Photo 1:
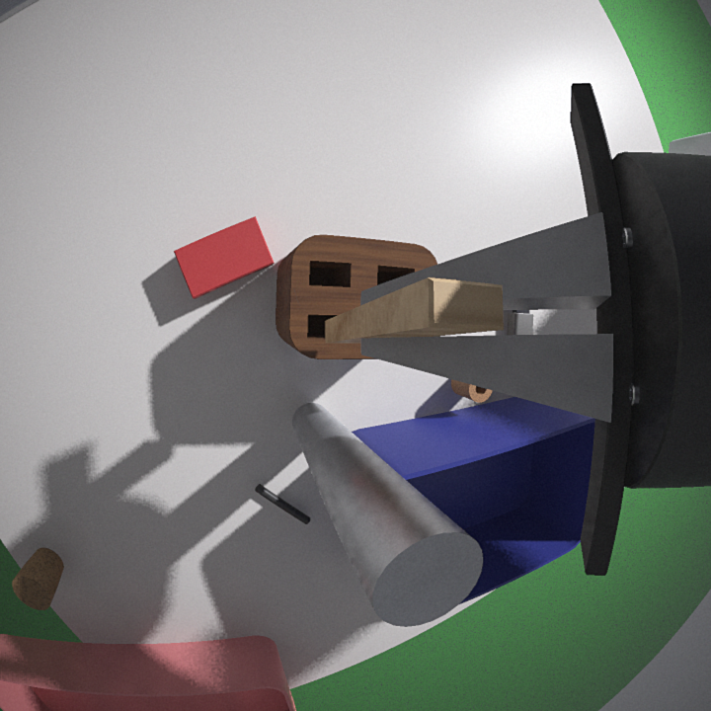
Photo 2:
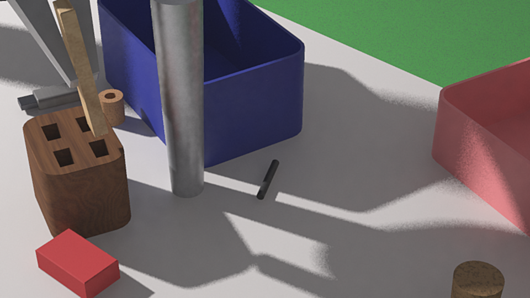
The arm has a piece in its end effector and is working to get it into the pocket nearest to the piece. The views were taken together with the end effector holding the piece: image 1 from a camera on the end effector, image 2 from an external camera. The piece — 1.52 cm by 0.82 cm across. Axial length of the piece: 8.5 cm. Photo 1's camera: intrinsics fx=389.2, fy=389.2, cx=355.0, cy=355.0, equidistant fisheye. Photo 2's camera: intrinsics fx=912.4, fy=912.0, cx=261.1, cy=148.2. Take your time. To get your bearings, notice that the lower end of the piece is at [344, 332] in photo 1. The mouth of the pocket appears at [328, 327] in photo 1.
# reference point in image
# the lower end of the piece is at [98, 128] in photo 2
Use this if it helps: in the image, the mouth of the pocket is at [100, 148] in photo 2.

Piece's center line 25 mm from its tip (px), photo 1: [364, 327]
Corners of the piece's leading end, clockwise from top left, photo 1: [326, 322], [362, 323], [362, 341], [326, 341]
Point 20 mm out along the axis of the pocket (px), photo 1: [342, 330]
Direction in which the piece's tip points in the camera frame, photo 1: [-0.27, 0.00, 0.96]
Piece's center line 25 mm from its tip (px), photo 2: [88, 95]
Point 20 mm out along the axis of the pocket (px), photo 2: [96, 120]
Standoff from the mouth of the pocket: 11.5 mm
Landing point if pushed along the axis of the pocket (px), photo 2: [100, 144]
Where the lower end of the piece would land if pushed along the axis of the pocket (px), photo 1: [336, 330]

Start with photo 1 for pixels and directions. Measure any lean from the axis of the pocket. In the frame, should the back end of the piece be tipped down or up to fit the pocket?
down

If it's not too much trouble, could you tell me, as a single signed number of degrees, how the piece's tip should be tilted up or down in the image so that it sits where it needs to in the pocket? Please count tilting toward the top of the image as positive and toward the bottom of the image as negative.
+7°

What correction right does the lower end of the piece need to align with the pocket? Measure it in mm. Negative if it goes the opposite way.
-3.5

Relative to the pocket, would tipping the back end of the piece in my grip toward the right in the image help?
Yes
